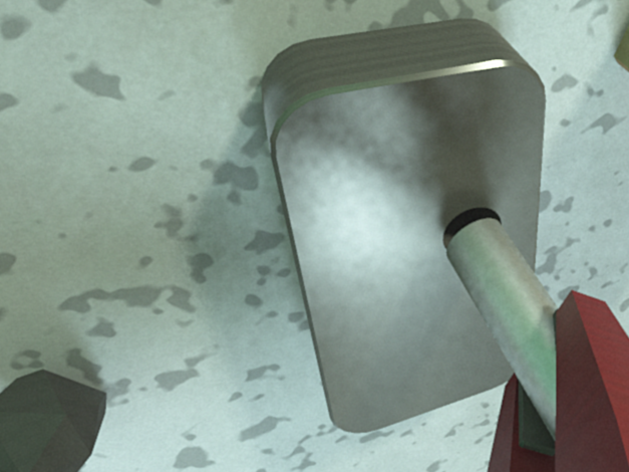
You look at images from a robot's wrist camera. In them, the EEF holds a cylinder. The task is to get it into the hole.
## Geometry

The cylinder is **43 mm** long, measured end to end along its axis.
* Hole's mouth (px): (472, 232)
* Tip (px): (474, 240)
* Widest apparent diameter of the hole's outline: 63 px
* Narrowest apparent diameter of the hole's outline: 43 px
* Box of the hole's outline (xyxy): [442, 207, 501, 256]
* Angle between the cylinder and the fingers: 33.7 degrees
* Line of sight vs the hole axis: 46.1 degrees
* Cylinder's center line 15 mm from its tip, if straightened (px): (505, 300)
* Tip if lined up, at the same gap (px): (479, 245)
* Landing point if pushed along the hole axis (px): (467, 227)
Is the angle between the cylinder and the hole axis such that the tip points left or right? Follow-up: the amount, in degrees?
4.4 degrees left
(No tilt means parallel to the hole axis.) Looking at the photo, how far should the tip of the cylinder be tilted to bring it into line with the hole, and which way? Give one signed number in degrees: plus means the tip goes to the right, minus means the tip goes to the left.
4.4°
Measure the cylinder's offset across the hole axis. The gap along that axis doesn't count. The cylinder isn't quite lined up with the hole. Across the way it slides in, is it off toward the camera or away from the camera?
toward
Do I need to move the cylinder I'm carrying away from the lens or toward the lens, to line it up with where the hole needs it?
I need to move it away from the lens.
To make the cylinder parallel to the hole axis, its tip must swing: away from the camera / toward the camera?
Away
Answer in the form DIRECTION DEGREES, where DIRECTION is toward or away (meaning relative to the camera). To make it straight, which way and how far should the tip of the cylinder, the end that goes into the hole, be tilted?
away 12.5
